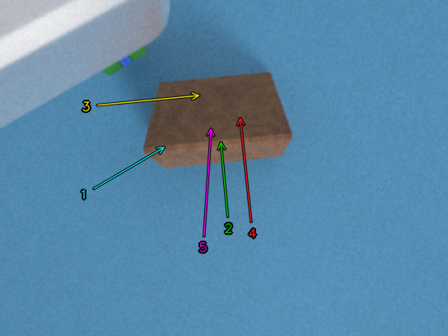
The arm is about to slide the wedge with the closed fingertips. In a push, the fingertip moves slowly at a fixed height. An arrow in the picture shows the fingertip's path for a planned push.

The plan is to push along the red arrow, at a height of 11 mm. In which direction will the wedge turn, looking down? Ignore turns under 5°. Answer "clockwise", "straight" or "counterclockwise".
counterclockwise
